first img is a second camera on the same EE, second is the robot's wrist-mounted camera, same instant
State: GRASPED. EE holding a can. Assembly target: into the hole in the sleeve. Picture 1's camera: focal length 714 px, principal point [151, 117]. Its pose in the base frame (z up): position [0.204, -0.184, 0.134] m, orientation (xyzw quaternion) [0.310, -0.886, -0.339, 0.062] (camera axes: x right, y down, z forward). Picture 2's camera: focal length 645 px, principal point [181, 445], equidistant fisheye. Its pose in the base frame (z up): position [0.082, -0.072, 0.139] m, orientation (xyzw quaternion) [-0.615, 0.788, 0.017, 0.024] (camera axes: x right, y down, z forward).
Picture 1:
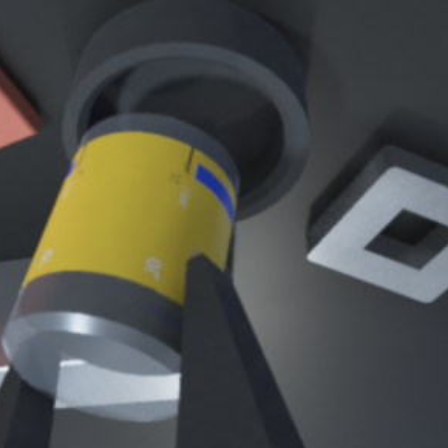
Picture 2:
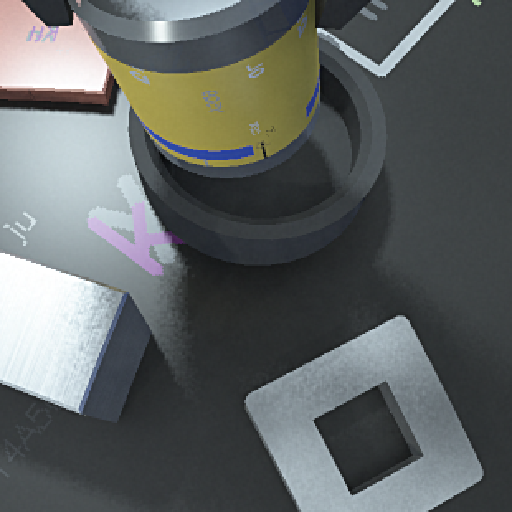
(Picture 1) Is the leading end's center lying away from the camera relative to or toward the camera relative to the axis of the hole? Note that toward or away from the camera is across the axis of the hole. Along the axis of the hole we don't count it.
away
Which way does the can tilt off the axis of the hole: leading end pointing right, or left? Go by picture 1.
right
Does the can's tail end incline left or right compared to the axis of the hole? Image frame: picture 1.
left
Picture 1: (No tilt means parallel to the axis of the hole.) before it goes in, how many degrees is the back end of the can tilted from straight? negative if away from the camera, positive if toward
-6°
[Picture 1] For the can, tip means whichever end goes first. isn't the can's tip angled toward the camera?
yes
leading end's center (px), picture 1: [159, 165]
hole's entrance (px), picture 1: [184, 145]
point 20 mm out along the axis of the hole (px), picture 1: [177, 213]
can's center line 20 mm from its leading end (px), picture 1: [137, 240]
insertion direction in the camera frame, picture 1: [0.10, -0.64, 0.76]
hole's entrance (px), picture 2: [258, 120]
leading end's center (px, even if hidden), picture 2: [232, 105]
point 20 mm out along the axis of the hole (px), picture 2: [264, 68]
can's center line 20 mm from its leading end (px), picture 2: [215, 50]
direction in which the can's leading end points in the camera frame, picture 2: [0.21, 0.01, 0.98]
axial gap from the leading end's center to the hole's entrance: 4 mm
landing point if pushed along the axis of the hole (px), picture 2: [232, 115]
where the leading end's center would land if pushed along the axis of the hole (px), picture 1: [161, 152]
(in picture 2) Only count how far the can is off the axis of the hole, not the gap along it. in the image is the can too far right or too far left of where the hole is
too far left
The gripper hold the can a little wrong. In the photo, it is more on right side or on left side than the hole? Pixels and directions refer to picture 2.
Left side
